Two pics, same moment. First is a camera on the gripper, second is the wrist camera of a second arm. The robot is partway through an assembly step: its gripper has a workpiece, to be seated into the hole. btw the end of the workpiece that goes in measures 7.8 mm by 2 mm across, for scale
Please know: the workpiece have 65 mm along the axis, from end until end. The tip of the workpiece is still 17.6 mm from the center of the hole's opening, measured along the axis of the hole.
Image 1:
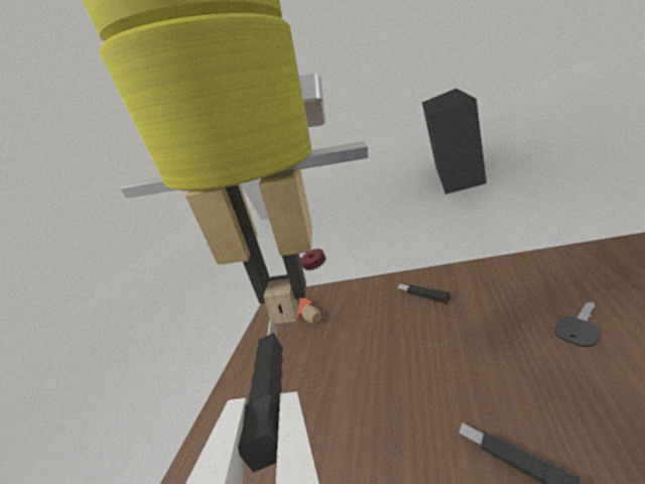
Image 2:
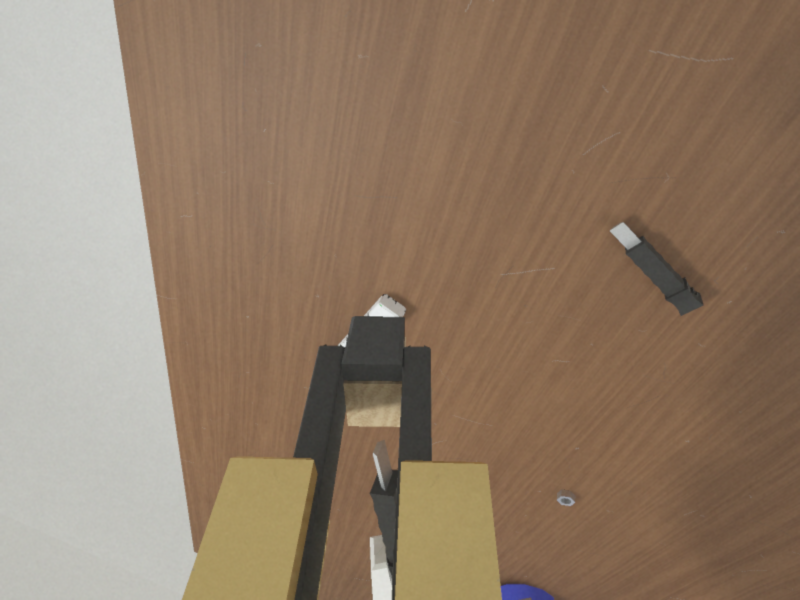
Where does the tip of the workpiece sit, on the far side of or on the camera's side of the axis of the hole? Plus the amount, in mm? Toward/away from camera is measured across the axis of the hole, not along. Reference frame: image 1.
camera's side, 2.2 mm

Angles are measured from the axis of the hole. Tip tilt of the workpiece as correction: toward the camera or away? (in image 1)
As correction, the tip should be tilted 7° toward the camera.

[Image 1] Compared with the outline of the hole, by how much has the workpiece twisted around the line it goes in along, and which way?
Anticlockwise, 13°.

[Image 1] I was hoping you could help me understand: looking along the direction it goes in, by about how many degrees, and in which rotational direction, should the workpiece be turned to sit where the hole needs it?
13° clockwise

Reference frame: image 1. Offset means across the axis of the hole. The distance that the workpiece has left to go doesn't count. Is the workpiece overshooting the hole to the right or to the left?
left

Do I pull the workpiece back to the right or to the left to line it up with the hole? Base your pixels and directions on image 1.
right

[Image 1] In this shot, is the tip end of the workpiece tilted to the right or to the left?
It's tilted to the left.

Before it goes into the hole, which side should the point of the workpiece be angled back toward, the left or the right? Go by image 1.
It should be angled back toward the right.
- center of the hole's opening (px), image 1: (280, 309)
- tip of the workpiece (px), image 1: (272, 325)
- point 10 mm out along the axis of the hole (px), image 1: (277, 319)
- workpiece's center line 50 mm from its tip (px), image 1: (264, 408)
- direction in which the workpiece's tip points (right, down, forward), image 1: [-0.13, -0.30, 0.95]
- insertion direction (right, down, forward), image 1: [0.01, -0.39, 0.92]
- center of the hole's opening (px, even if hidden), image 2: (378, 400)
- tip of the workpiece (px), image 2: (377, 447)
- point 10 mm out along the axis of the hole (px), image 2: (380, 424)
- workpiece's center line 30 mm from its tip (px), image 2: (393, 511)
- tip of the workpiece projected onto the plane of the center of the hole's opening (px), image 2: (375, 406)
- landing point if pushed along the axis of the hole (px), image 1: (278, 305)
